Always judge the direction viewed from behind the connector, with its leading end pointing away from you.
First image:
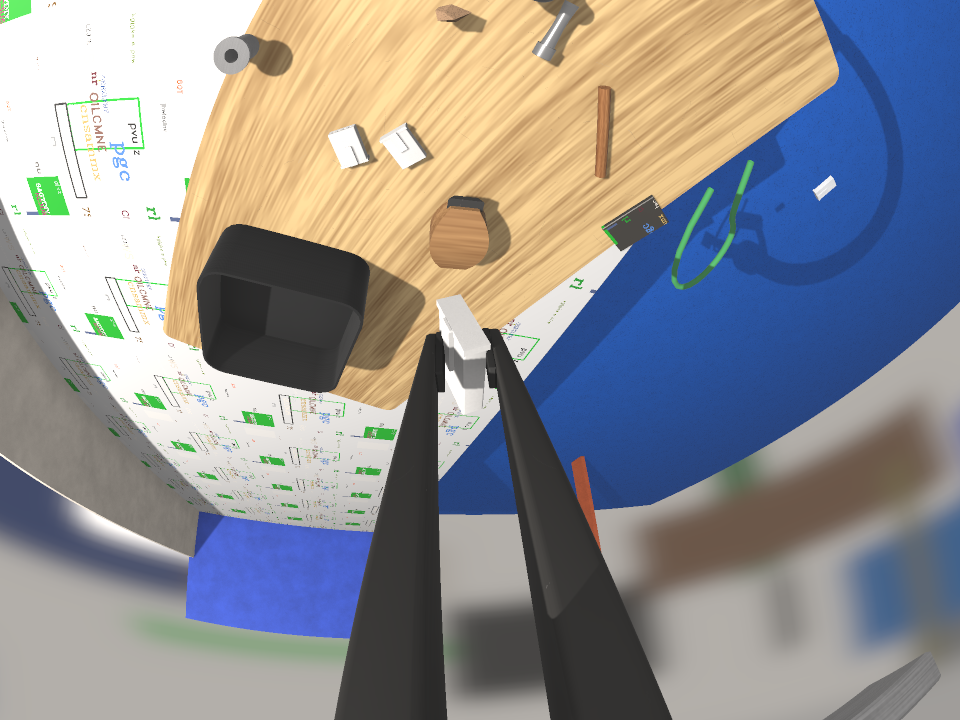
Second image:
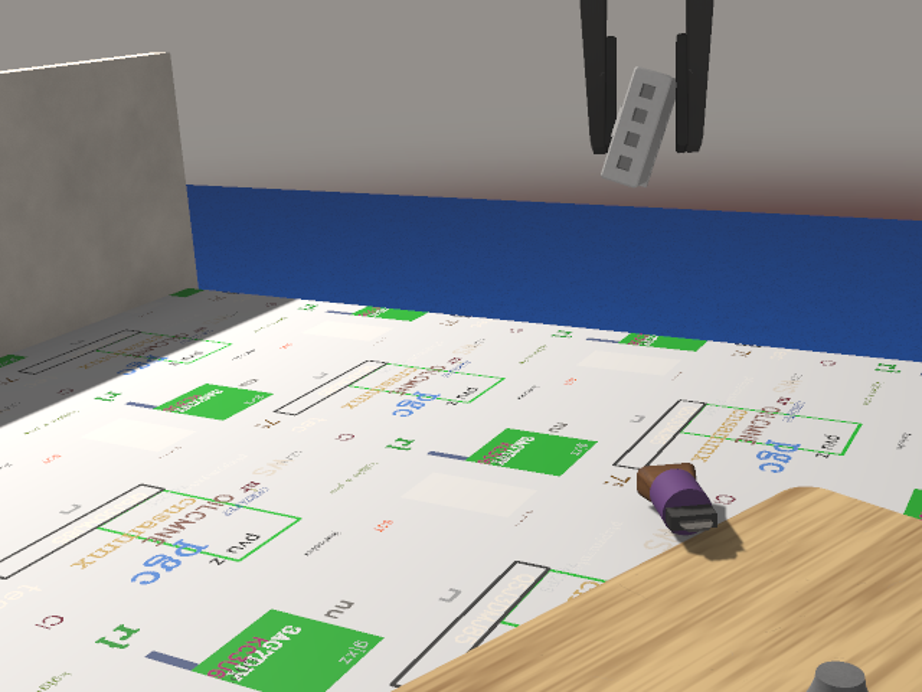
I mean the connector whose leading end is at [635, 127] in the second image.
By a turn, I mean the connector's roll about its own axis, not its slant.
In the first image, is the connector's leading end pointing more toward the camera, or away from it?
Away
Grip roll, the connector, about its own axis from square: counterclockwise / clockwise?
Counterclockwise
